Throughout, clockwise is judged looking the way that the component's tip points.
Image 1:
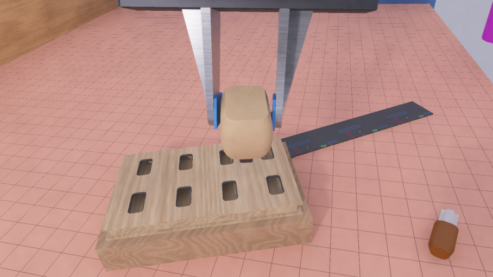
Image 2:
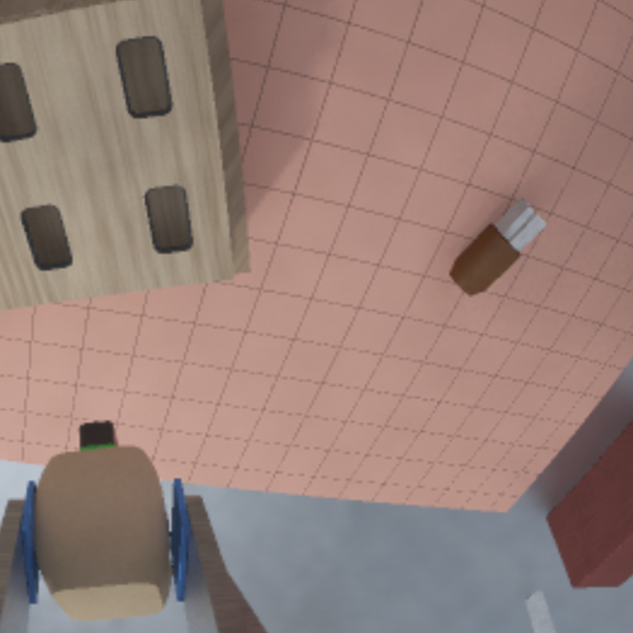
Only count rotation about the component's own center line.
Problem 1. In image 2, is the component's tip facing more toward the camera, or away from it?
Away
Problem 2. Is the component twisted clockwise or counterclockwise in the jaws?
Counterclockwise
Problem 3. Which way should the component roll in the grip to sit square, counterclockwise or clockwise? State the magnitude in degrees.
Clockwise, 8°
